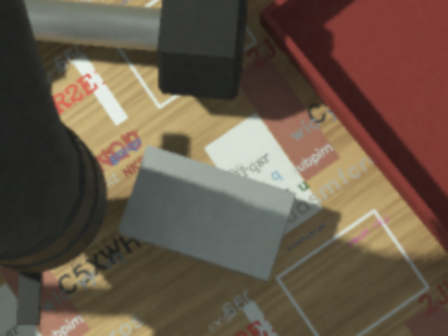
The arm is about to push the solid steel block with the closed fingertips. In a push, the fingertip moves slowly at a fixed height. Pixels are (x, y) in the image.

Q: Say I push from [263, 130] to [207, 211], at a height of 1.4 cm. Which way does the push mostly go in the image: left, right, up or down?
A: down

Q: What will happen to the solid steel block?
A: It slides along with almost no turn.
